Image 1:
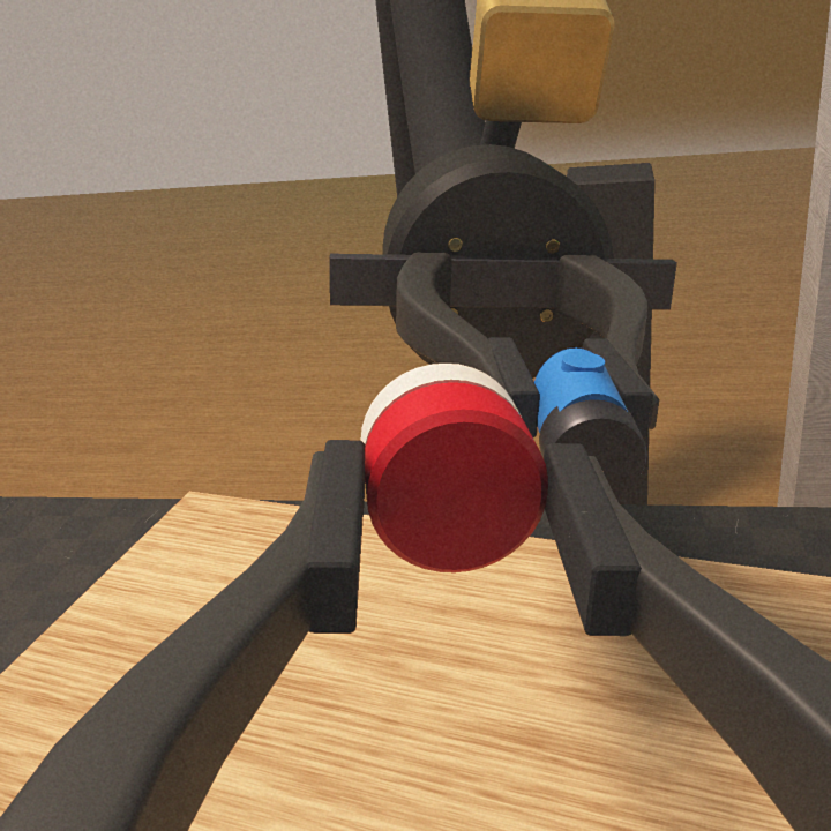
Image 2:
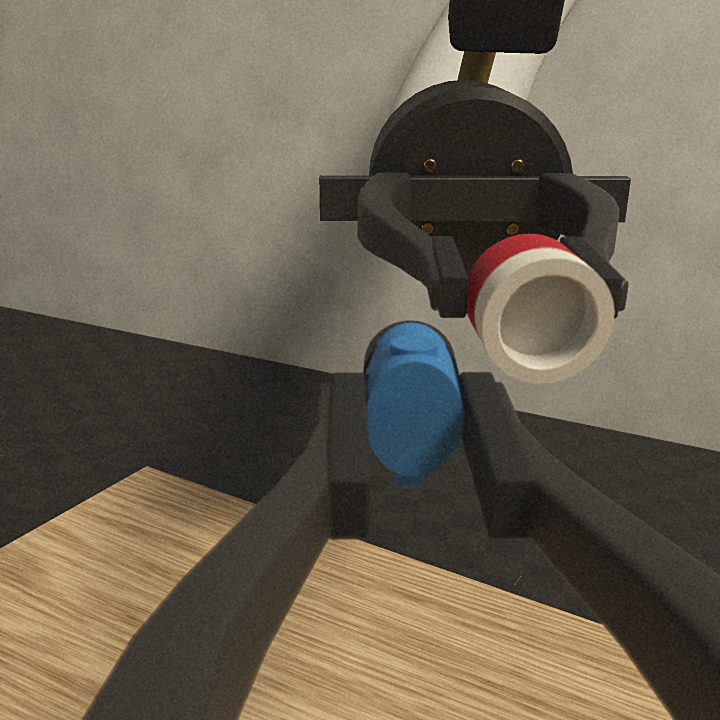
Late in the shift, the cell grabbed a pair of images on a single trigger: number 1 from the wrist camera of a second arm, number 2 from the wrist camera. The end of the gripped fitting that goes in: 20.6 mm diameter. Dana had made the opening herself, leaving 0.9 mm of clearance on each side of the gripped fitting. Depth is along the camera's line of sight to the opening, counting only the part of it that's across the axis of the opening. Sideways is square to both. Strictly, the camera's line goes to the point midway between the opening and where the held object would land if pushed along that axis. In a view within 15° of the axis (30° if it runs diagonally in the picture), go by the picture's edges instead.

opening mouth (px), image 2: [548, 323]
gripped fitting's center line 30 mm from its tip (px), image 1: [572, 398]
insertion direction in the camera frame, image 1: [0.10, 0.38, -0.92]
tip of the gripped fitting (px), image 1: [596, 461]

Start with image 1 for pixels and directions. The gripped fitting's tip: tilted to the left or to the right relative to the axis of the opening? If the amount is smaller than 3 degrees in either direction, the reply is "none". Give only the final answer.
left

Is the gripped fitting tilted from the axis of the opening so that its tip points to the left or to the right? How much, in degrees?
left, 6 degrees

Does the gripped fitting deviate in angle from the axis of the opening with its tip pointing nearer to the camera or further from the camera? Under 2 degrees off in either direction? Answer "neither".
neither
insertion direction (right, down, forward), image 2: [-0.06, -0.39, 0.92]
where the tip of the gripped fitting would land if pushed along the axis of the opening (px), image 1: [602, 470]
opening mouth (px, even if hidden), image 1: [441, 439]

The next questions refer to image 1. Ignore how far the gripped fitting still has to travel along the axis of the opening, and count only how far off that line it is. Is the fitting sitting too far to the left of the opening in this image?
No

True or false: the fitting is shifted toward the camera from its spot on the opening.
False
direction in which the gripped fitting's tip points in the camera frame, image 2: [0.03, -0.33, 0.94]
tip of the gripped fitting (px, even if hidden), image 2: [409, 362]
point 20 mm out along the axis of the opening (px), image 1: [429, 400]
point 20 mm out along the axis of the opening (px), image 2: [576, 357]
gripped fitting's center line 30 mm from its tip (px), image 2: [413, 416]
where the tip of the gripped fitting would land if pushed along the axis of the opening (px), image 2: [407, 355]

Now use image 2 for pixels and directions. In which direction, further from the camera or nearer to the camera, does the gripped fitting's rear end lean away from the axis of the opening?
nearer
